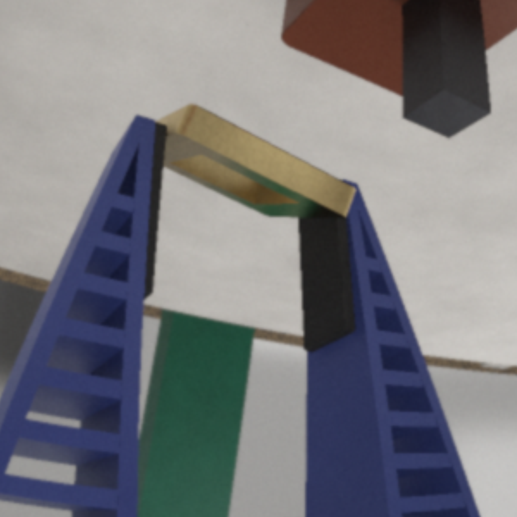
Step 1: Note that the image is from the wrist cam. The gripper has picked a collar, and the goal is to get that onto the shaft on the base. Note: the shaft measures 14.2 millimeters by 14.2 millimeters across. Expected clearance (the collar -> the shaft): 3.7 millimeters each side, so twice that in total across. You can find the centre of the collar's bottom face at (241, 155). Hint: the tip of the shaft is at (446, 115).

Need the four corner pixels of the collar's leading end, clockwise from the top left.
(142, 127), (191, 101), (359, 189), (277, 194)

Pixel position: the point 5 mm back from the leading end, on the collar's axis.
(232, 178)

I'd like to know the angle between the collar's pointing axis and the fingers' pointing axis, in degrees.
29

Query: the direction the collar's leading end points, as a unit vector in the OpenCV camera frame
[0.37, -0.88, 0.29]

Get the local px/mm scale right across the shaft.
4.4

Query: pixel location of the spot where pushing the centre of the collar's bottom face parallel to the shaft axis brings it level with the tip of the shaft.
(252, 88)

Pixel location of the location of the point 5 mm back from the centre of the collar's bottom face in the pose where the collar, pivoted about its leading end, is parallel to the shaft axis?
(238, 177)

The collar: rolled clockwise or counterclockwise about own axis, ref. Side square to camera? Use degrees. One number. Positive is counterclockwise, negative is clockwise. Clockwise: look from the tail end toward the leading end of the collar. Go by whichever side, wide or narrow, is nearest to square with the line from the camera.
-19

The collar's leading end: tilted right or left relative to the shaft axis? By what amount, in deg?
15 degrees right

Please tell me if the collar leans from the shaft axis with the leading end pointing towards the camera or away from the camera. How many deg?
11 degrees towards

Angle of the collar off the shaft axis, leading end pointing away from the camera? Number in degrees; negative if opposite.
-11

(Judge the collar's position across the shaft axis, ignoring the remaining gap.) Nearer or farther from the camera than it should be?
nearer

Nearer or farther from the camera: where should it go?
farther
